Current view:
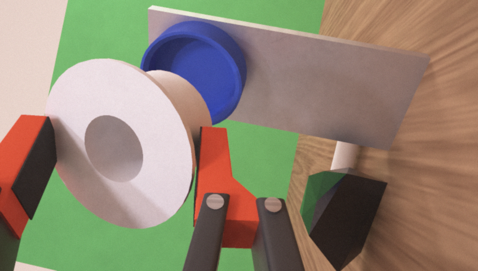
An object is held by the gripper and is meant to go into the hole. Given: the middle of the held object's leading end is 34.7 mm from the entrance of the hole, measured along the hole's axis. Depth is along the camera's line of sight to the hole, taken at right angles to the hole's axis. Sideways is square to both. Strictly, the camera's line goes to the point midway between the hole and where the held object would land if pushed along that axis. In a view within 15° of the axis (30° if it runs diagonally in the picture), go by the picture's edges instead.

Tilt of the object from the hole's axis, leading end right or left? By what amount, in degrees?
18° right
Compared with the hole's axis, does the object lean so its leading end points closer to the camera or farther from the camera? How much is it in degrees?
6° farther
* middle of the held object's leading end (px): (163, 124)
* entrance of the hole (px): (190, 83)
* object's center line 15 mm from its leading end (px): (139, 136)
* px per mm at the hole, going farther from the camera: 1.9
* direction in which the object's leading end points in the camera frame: [0.35, -0.30, 0.89]
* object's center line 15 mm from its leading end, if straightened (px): (148, 147)
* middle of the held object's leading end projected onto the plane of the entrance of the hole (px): (189, 83)
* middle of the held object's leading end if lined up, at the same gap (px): (164, 124)
